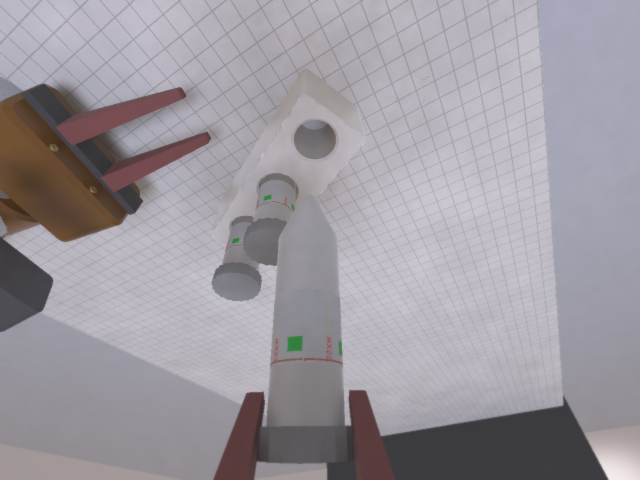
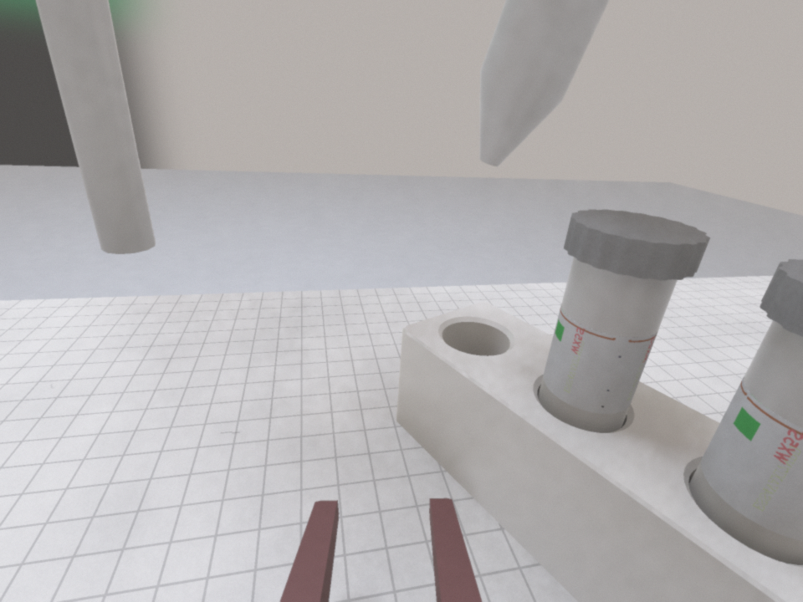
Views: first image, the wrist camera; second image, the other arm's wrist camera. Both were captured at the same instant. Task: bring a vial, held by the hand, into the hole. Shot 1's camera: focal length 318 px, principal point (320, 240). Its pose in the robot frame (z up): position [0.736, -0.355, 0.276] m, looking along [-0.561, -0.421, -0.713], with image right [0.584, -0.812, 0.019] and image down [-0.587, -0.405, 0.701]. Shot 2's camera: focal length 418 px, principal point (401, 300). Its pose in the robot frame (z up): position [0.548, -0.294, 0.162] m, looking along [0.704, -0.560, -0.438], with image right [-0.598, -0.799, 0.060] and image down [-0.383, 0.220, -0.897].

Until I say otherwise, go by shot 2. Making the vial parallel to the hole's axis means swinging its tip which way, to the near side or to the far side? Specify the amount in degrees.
2° to the near side
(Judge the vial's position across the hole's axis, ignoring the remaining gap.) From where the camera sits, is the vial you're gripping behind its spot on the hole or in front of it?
In front
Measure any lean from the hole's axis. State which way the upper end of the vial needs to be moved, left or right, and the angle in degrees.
Left, 15 degrees
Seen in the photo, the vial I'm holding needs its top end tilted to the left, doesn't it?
Yes
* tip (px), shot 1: (308, 198)
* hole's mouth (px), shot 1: (315, 141)
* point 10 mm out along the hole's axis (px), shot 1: (315, 148)
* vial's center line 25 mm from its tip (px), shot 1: (308, 240)
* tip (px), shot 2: (488, 162)
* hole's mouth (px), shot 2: (476, 334)
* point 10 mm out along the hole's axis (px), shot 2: (479, 314)
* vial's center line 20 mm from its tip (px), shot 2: (513, 103)
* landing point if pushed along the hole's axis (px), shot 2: (463, 336)
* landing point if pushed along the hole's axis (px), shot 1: (309, 135)
